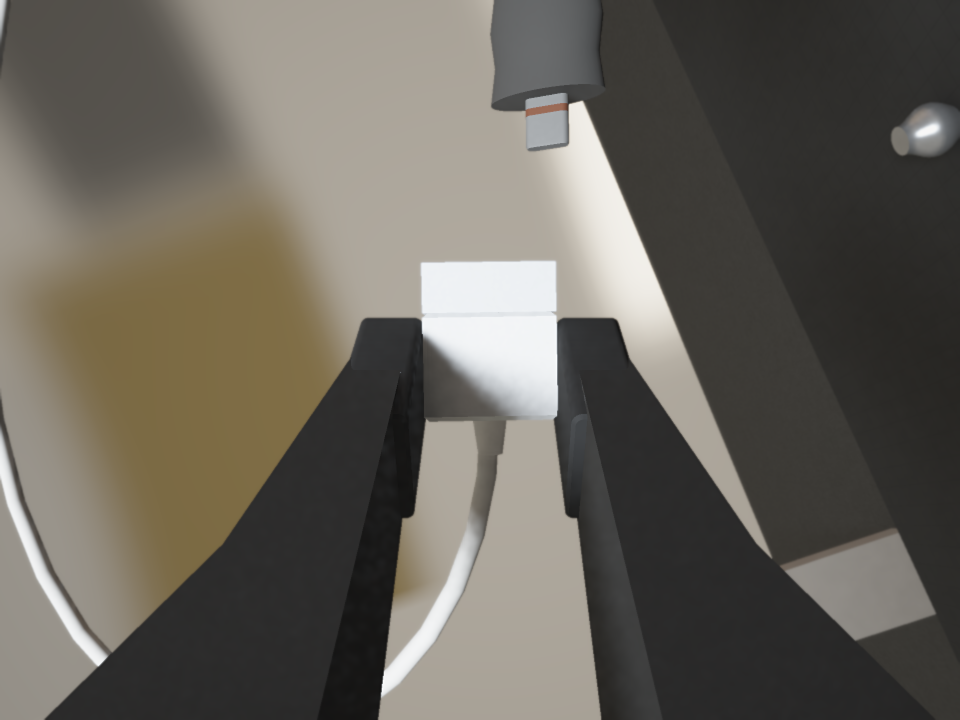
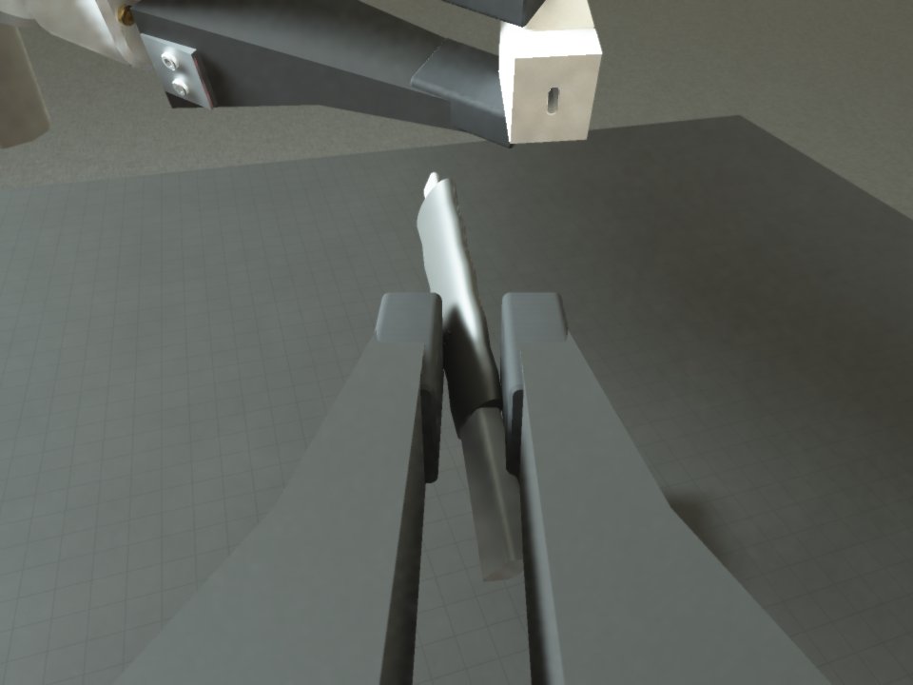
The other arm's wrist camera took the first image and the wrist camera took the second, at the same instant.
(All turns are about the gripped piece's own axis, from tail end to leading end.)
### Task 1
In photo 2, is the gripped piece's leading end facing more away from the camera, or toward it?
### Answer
Away
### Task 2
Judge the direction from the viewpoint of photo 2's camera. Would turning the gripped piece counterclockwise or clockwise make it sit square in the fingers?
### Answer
Counterclockwise
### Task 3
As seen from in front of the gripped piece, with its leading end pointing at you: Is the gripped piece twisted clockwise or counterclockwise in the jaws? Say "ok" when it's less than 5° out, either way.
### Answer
Counterclockwise
